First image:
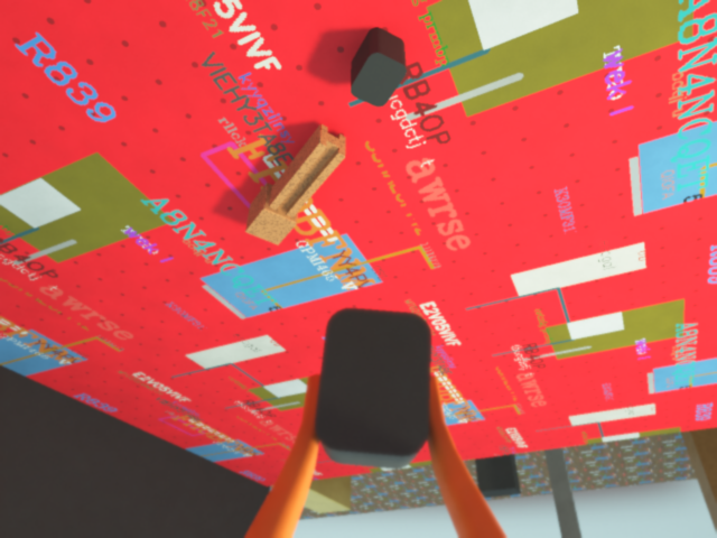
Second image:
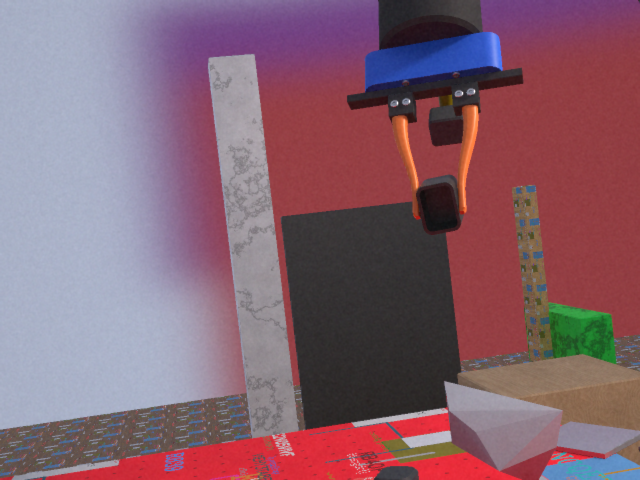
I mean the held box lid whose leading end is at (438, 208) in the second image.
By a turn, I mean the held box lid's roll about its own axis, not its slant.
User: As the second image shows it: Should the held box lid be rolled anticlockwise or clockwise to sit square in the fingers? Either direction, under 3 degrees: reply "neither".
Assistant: Clockwise
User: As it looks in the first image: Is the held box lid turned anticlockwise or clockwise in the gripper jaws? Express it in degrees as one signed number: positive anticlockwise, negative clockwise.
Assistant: -5
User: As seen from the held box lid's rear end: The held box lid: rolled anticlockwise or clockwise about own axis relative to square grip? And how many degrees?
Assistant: 5 degrees clockwise
